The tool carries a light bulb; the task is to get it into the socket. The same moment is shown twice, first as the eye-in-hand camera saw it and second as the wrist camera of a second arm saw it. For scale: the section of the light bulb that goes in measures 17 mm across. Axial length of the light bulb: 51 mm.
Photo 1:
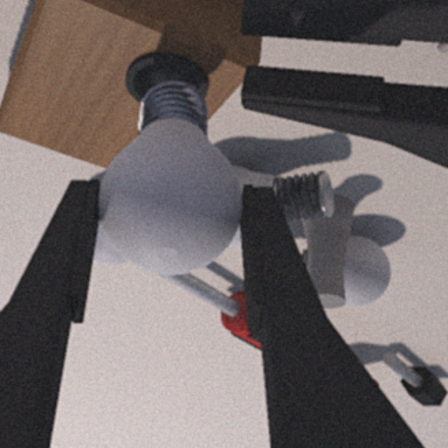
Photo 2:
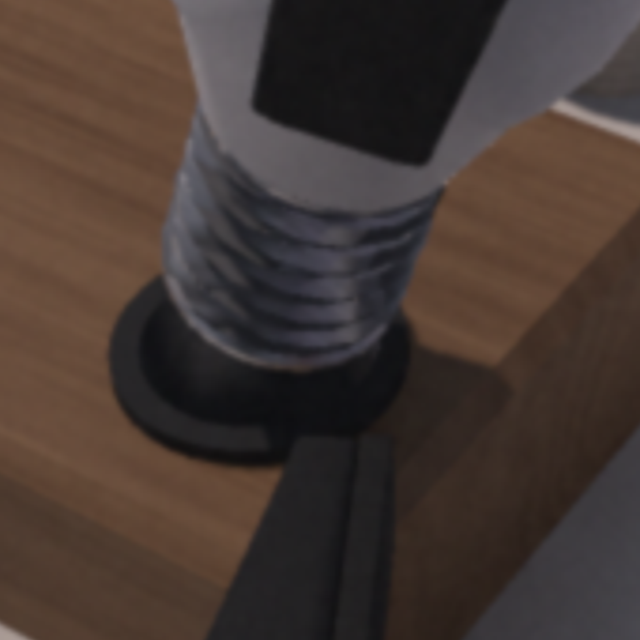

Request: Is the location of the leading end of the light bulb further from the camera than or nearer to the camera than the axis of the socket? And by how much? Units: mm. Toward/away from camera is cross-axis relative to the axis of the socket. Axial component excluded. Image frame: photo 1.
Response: 3.3 mm nearer
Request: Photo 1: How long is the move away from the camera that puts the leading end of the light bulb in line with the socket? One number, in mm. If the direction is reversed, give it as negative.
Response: 3.3
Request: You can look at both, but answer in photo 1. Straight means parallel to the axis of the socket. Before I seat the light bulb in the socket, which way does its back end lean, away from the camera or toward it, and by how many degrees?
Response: Toward the camera, by 18 degrees.
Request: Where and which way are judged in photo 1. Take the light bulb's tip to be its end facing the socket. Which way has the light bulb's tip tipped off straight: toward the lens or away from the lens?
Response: Away from the lens, by 18°.
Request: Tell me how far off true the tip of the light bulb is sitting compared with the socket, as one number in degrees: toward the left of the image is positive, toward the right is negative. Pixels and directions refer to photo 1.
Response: 3°
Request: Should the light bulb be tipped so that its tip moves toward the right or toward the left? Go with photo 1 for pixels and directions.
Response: Its tip should move toward the right.
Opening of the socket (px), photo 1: [166, 86]
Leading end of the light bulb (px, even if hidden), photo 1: [174, 107]
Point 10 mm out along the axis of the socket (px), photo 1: [161, 116]
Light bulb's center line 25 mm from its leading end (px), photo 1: [171, 170]
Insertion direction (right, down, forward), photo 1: [0.15, -0.87, 0.46]
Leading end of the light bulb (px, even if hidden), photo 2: [279, 277]
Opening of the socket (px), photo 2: [258, 341]
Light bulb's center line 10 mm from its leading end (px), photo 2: [310, 180]
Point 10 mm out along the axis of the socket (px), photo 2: [245, 235]
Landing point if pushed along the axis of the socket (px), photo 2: [290, 375]
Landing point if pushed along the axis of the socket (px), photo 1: [178, 79]
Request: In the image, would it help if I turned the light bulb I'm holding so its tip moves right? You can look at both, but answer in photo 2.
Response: Yes
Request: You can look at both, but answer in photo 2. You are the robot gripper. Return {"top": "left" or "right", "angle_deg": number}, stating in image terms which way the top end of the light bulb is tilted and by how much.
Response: {"top": "right", "angle_deg": 16}
